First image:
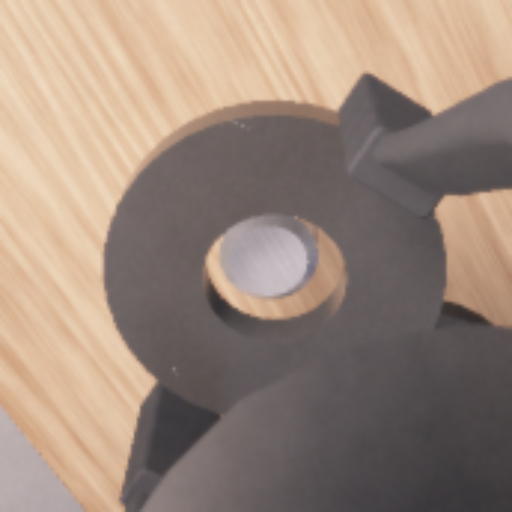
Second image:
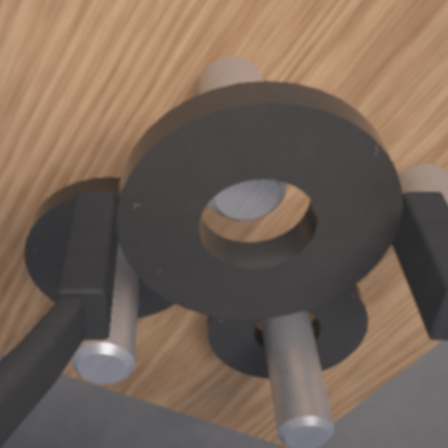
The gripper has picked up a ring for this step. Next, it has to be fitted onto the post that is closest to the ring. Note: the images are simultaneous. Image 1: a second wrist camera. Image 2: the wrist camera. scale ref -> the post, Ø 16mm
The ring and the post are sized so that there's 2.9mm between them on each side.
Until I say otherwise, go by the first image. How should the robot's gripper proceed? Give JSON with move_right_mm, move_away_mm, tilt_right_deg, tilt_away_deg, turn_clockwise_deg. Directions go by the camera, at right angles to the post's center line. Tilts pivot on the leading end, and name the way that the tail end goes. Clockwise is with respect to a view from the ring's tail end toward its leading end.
{"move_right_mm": -1.1, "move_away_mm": 0.8, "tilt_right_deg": 0, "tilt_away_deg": 0, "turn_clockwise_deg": 0}
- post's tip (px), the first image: x=268, y=261
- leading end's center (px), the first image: x=275, y=259
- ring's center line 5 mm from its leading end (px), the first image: x=275, y=272
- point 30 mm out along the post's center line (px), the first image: x=265, y=357
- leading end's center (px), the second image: x=253, y=200
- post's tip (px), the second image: x=246, y=195
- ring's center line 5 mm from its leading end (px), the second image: x=256, y=217
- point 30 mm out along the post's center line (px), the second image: x=265, y=314
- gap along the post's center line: 0.0009 m
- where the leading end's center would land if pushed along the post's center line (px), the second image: x=253, y=197
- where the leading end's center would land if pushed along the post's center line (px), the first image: x=275, y=256
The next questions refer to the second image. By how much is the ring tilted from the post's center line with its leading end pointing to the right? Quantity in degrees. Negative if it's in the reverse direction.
-0.1
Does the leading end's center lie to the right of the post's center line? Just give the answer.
yes
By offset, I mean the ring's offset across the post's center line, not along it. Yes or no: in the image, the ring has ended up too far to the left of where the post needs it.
No
